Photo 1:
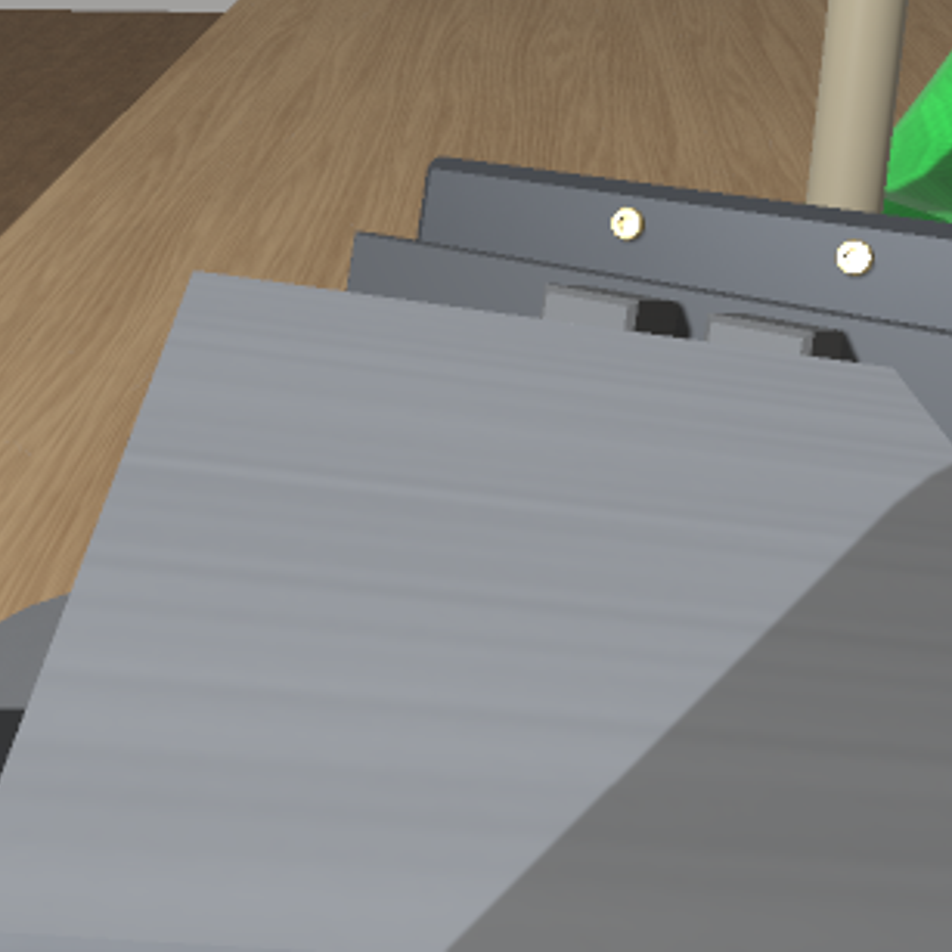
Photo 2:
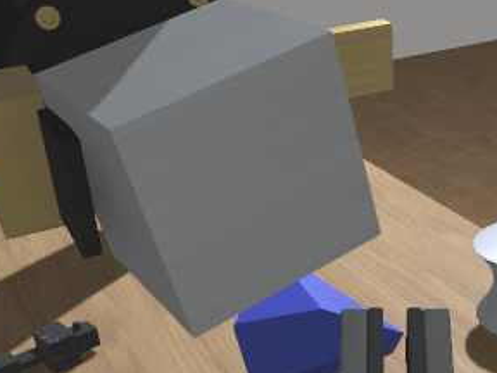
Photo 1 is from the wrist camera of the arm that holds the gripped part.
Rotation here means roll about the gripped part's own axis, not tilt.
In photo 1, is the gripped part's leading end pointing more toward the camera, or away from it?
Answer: Away
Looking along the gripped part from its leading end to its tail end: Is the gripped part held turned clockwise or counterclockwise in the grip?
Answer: Counterclockwise
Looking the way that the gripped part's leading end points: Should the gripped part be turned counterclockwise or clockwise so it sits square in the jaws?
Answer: Counterclockwise
